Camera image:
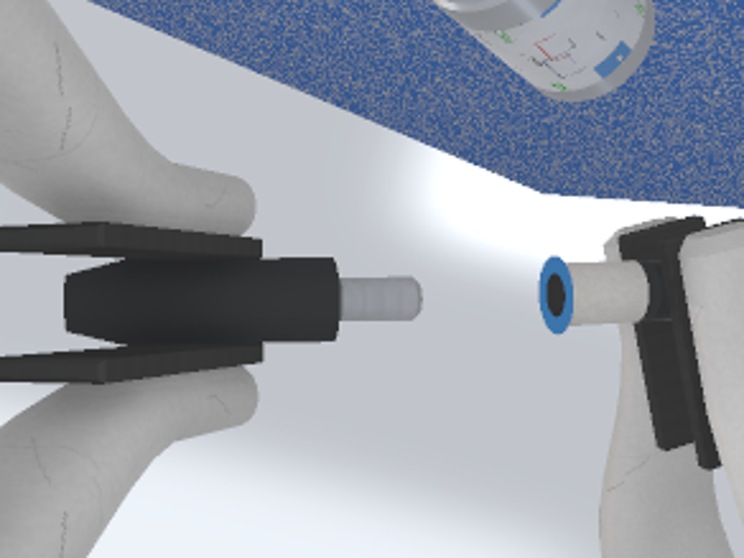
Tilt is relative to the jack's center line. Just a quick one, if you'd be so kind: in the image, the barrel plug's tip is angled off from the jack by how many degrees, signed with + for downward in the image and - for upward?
+2°

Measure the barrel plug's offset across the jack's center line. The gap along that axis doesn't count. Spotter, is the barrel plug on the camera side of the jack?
Yes

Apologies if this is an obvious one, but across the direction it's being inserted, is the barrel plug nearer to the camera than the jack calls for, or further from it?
nearer

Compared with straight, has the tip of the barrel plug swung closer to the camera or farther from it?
closer

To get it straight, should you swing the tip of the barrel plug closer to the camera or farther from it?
farther
